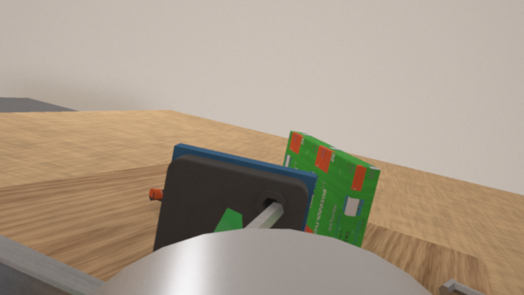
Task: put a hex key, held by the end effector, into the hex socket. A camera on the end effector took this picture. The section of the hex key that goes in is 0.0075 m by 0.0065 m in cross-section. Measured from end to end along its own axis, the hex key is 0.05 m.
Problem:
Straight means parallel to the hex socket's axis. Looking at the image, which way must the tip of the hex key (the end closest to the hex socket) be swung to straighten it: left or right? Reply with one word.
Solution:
left
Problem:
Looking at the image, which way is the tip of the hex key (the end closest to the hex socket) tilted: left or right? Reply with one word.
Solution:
right
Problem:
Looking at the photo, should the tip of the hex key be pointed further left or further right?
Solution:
It should be pointed further left.
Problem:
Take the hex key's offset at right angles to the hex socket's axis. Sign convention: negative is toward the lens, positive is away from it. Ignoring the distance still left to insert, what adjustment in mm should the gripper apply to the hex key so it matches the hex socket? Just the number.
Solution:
2
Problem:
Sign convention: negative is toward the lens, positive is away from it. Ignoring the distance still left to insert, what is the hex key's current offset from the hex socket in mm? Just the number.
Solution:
-2
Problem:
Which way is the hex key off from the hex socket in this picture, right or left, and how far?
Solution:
Right, 3 mm
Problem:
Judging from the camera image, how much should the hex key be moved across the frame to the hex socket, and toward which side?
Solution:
3 mm toward the left
